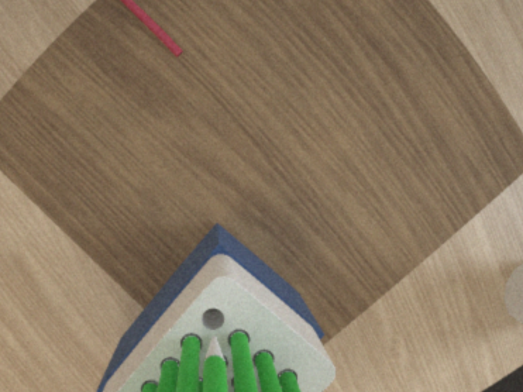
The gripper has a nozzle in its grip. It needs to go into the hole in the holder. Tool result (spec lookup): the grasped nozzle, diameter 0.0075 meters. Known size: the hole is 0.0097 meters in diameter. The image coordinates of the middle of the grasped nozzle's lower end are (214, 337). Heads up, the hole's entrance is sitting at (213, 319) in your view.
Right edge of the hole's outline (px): (224, 318)
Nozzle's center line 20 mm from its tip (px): (214, 358)
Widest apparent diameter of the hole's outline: 23 px
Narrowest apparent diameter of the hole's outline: 22 px
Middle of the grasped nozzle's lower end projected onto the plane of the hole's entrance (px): (213, 321)
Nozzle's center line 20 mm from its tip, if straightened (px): (214, 358)
